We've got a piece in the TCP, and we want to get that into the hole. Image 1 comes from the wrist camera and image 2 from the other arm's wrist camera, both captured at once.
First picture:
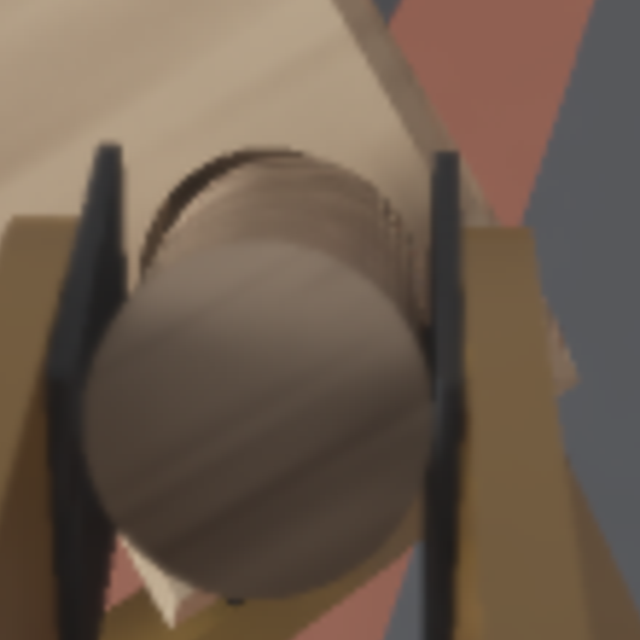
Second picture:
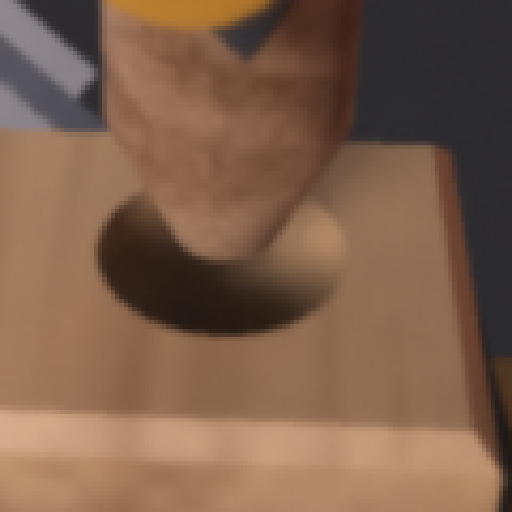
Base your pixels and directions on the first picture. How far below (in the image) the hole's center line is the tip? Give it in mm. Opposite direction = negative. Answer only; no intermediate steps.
-0.9

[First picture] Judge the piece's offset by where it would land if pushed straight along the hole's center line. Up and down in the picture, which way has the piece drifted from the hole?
Up

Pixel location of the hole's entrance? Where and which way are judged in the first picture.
(266, 276)

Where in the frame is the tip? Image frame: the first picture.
(296, 261)

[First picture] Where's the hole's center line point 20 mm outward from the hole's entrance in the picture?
(243, 347)

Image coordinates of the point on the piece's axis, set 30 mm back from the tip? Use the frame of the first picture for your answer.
(269, 374)

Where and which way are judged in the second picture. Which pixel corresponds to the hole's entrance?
(221, 249)

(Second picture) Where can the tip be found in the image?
(225, 226)

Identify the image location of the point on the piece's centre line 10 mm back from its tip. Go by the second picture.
(229, 93)

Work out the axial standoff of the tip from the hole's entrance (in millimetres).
0.1 mm

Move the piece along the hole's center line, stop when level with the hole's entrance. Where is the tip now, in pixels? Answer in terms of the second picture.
(225, 228)

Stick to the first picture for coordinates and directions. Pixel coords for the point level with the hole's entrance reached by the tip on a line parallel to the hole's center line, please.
(296, 261)

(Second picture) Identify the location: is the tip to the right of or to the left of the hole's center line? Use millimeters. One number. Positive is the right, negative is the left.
0.2
